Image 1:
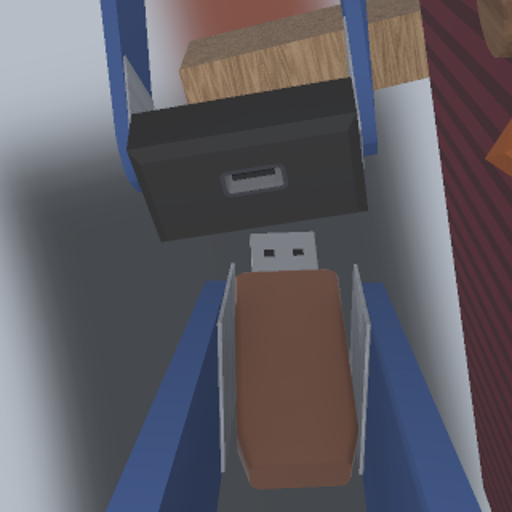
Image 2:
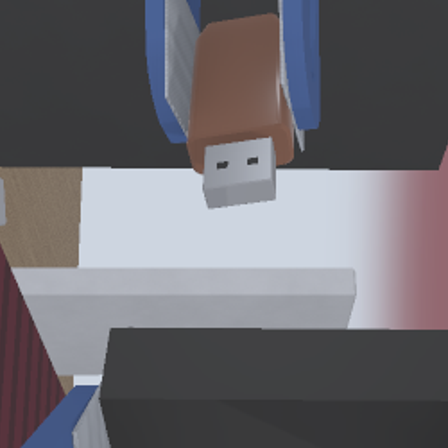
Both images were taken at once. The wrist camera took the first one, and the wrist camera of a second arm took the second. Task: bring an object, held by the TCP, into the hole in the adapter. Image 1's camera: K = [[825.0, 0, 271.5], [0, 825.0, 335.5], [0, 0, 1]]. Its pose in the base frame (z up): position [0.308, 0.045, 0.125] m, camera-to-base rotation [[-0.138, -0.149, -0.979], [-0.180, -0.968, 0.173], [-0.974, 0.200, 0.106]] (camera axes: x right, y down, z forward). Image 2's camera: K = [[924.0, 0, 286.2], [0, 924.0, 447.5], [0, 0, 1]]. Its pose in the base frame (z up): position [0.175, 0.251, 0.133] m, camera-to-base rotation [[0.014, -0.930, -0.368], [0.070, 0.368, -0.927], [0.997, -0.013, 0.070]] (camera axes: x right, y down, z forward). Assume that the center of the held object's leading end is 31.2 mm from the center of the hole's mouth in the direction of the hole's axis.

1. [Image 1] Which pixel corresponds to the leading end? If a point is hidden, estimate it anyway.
(282, 240)
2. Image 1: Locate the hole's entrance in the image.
(254, 180)
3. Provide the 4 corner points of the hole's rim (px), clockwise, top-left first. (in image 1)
(223, 175), (280, 166), (284, 185), (228, 194)
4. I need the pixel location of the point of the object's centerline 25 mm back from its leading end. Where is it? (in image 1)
(289, 340)
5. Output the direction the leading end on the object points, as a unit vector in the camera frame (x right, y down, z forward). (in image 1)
[-0.04, -0.75, 0.65]
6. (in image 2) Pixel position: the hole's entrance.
(278, 370)
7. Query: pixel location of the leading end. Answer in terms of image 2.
(239, 194)
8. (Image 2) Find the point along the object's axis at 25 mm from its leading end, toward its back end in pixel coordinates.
(241, 109)
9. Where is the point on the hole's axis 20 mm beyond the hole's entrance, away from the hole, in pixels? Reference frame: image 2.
(279, 282)
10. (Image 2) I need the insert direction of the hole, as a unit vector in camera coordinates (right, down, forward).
[0.00, 0.80, -0.60]
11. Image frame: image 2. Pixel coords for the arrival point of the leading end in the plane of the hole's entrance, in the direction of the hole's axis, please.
(233, 327)
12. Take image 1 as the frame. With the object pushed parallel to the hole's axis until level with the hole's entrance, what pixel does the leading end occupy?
(276, 141)
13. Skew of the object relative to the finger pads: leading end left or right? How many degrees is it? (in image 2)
4° right
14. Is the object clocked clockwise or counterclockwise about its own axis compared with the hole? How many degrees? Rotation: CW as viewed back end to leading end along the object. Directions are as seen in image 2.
9° clockwise
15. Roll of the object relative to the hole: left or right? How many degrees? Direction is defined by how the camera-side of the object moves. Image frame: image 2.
9° left
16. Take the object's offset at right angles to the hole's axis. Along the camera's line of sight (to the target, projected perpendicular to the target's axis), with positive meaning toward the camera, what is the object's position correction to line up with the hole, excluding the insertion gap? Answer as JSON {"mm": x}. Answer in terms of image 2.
{"mm": -9.2}
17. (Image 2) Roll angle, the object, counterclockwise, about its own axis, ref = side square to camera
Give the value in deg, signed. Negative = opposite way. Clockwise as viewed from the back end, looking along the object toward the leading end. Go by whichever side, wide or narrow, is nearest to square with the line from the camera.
-12
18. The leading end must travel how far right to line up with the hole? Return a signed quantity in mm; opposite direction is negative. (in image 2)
7.1
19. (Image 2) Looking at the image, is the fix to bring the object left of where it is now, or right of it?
The fix is to bring it right.
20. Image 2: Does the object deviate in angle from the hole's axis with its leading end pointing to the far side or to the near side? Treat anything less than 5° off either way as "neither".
neither
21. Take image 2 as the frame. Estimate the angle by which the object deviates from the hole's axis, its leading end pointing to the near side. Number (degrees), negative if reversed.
0
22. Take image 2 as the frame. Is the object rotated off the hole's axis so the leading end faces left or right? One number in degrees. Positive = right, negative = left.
1
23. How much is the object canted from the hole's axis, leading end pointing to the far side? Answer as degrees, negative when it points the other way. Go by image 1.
0
